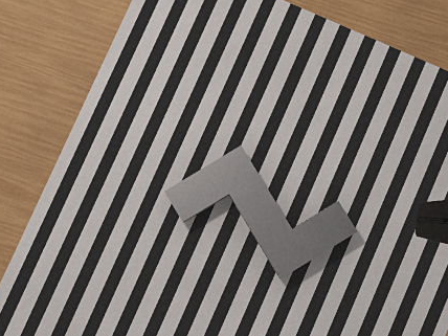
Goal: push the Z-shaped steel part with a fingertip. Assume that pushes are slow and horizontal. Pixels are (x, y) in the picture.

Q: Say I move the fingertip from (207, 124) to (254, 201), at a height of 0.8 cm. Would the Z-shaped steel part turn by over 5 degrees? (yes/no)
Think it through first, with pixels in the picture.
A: In the picture, it goes mostly down.
The center of mass is at (260, 211).
The push's line passes through the center of mass.
Pushing down, through the center of mass, slides it with almost no turn.
Answer: no
